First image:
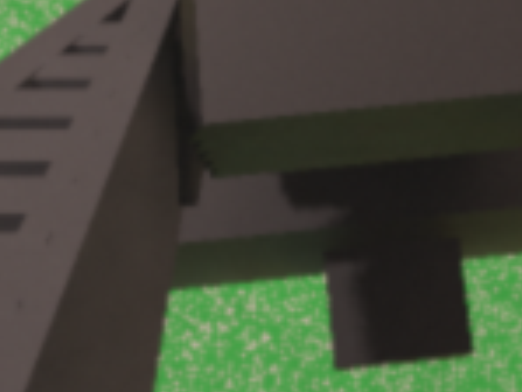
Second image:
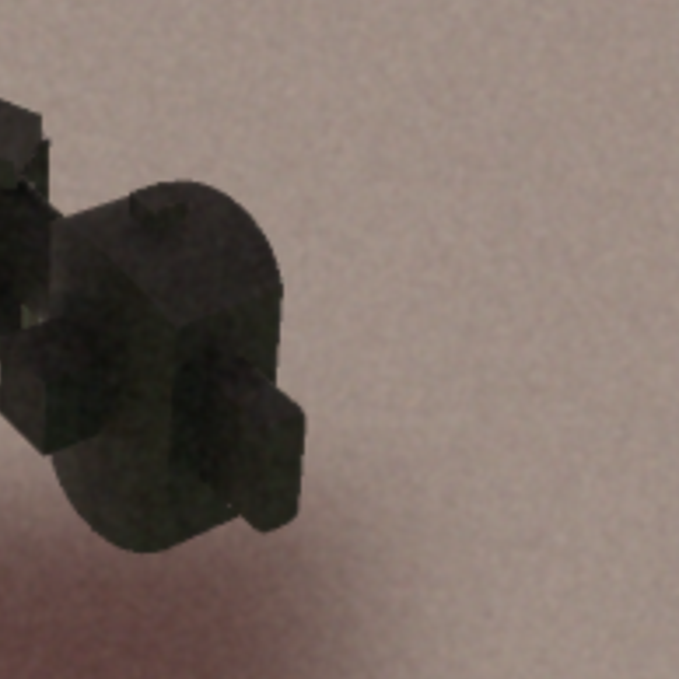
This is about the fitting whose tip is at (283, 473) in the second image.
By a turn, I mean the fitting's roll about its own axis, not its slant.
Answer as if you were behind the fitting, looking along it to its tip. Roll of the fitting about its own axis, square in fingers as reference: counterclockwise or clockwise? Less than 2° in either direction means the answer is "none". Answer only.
Counterclockwise
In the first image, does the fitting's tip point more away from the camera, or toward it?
Away
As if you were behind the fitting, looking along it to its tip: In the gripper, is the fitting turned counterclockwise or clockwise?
Counterclockwise
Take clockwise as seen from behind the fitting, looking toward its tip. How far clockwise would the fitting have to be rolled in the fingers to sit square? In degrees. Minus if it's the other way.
6
